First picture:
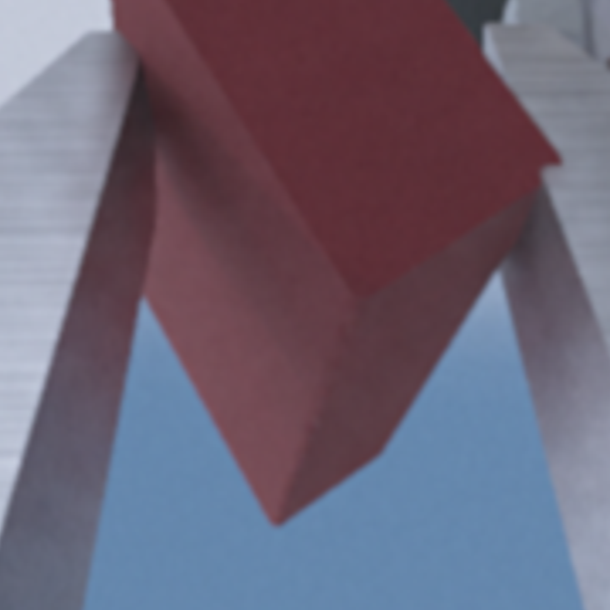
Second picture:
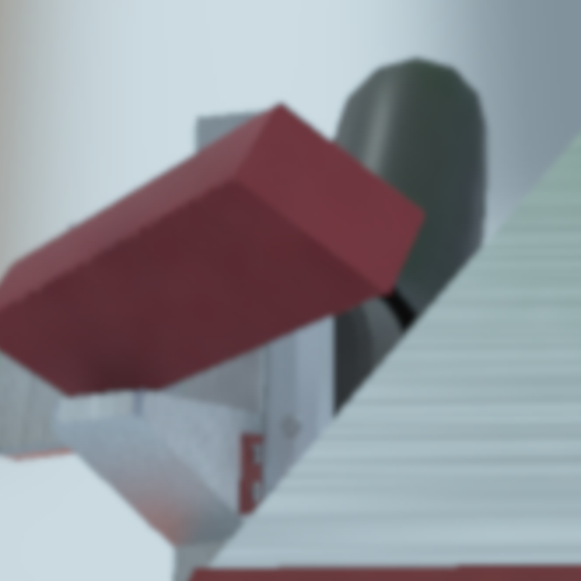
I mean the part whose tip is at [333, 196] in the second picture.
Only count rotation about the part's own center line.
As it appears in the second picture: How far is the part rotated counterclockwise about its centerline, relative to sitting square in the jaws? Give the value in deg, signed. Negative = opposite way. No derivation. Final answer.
-32.0
